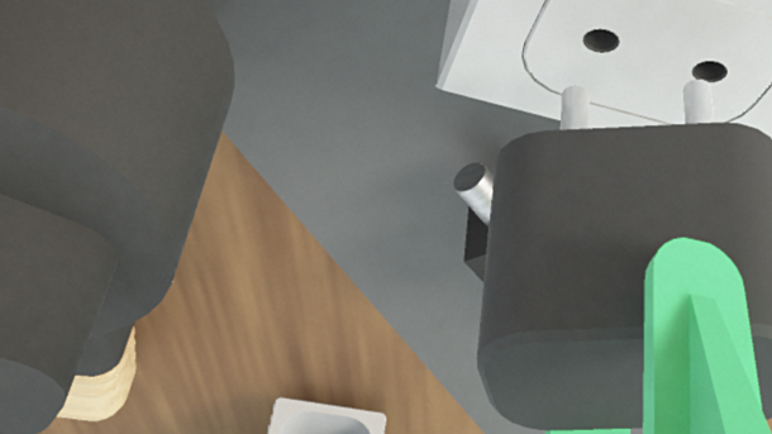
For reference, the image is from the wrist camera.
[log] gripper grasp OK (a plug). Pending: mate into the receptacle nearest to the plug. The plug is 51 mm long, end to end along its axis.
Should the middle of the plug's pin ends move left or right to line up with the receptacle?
Right
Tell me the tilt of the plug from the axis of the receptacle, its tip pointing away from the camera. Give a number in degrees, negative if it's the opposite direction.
+6.9
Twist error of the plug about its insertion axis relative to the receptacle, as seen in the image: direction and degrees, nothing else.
counterclockwise 25.4°
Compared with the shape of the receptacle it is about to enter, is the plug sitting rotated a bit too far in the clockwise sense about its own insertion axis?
No
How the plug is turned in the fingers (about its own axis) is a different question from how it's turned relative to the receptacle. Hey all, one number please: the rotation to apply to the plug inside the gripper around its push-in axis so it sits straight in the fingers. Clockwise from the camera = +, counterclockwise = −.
25.4°
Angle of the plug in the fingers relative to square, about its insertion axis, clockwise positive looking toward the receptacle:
-25.4°
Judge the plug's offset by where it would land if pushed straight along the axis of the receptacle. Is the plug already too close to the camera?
Yes
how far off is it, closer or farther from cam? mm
closer, 0.9 mm
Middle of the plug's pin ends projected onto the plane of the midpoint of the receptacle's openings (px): (637, 52)
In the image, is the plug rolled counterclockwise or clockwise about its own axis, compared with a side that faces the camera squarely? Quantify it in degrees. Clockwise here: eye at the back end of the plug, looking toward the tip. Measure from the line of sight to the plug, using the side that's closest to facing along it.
2.1° counterclockwise
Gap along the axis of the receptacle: 7.6 mm
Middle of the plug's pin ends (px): (636, 90)
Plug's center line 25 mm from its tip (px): (638, 217)
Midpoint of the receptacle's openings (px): (656, 56)
